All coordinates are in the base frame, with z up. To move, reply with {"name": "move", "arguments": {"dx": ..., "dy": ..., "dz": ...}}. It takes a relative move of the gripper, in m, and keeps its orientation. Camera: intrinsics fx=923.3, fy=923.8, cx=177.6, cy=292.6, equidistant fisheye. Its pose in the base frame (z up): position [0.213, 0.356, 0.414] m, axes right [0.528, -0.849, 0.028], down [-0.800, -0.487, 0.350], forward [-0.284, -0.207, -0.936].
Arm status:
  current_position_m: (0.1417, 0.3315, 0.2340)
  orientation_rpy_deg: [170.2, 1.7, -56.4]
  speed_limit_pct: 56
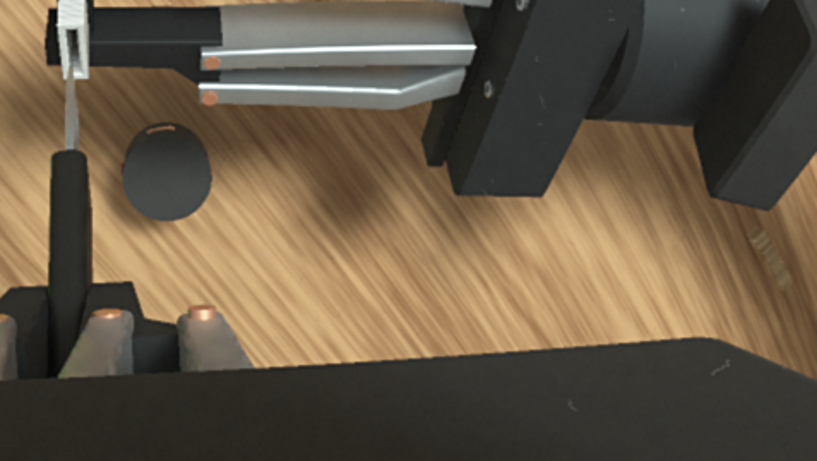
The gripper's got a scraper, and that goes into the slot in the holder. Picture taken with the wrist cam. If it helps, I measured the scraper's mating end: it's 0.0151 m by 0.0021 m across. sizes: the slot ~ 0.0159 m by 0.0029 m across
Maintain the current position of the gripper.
{"name": "move", "arguments": {"dx": 0.0000, "dy": 0.0000, "dz": 0.0000}}
